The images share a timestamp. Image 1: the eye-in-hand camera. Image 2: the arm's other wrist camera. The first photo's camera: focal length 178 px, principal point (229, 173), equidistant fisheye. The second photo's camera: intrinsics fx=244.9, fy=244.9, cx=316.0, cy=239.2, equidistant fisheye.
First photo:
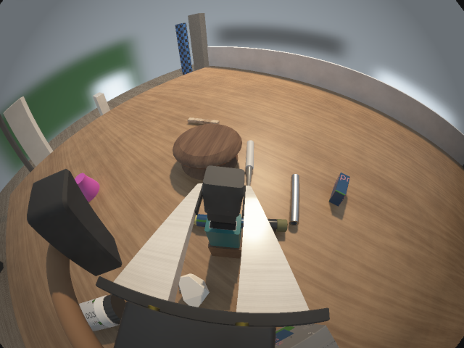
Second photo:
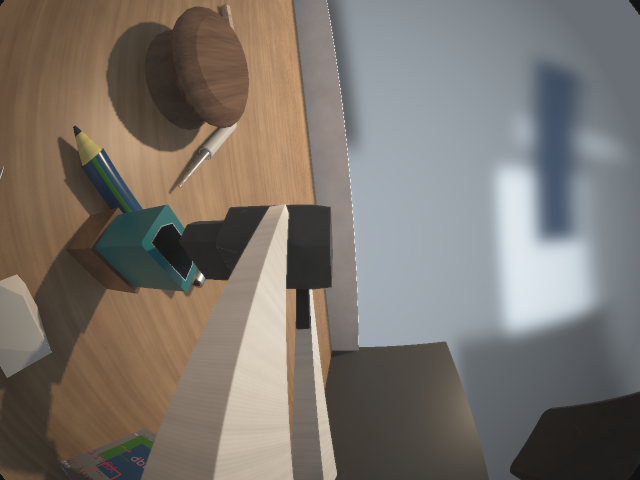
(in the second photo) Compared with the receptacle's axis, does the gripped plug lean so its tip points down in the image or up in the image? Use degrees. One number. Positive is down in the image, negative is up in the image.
-2.7
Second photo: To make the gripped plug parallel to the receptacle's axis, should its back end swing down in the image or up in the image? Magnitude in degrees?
2.7° up
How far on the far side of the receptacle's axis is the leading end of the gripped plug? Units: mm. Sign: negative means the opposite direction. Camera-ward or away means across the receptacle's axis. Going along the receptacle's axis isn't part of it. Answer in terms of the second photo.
0.2
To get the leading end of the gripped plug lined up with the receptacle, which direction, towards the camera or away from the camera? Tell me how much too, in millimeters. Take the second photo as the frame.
0.2 mm towards
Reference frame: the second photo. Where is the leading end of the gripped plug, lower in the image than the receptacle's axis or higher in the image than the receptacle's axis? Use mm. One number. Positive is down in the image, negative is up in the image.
-0.1
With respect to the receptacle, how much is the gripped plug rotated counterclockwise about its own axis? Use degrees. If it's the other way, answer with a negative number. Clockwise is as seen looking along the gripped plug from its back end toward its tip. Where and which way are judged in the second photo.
1.0
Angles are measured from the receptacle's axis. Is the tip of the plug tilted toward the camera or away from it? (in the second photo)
toward
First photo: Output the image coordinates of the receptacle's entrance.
(223, 222)
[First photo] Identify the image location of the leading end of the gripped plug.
(222, 216)
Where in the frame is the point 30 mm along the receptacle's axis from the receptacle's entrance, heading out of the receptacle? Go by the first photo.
(220, 203)
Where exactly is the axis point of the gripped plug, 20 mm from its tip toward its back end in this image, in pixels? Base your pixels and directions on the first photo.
(223, 202)
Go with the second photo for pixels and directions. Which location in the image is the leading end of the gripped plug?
(198, 248)
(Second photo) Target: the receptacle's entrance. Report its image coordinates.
(176, 249)
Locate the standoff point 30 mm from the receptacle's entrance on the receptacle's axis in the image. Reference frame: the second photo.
(241, 246)
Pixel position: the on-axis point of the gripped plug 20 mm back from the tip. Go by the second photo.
(248, 249)
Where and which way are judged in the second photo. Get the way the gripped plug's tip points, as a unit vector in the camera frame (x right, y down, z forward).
[-1.00, 0.00, 0.10]
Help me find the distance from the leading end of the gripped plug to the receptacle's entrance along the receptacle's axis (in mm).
11.4
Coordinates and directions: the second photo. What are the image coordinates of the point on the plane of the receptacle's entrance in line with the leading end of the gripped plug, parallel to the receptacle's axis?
(176, 249)
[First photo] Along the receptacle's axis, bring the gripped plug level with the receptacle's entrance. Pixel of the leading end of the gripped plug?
(223, 222)
